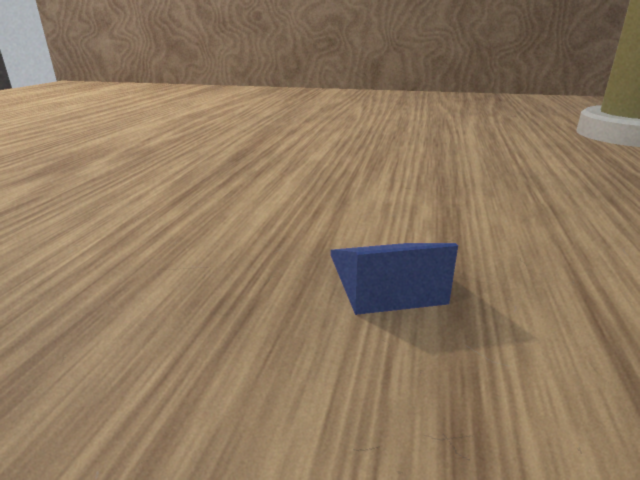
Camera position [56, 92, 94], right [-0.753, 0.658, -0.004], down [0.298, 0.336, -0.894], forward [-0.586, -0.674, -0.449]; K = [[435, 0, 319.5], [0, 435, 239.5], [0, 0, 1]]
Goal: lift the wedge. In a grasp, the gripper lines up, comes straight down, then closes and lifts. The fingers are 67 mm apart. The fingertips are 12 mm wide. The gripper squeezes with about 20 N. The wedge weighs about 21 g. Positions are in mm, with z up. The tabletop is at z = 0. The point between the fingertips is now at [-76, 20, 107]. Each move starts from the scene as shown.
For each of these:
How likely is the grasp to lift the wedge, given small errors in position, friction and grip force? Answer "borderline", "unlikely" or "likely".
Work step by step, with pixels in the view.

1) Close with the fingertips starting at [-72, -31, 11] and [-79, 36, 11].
Open fingertips: [355, 228] and [503, 282]
Their height above the table: 11 mm
Way in: clear.
The fingers overlap it by 11 mm from their tips.
They meet a corner or a slope.
That's too steep for friction to hold.
Answer: unlikely

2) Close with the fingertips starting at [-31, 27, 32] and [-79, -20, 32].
Open fingertips: [401, 268] and [388, 187]
Their height above the table: 32 mm
Way in: clear.
Between the pads: nothing. They close 7 mm short of it.
Answer: unlikely
